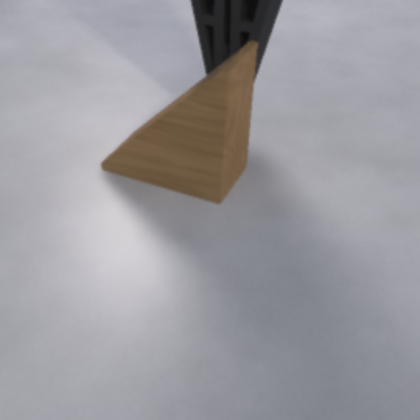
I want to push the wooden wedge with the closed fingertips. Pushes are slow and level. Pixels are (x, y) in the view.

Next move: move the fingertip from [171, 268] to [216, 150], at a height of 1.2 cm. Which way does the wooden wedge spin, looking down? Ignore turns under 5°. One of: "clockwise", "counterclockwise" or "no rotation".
counterclockwise
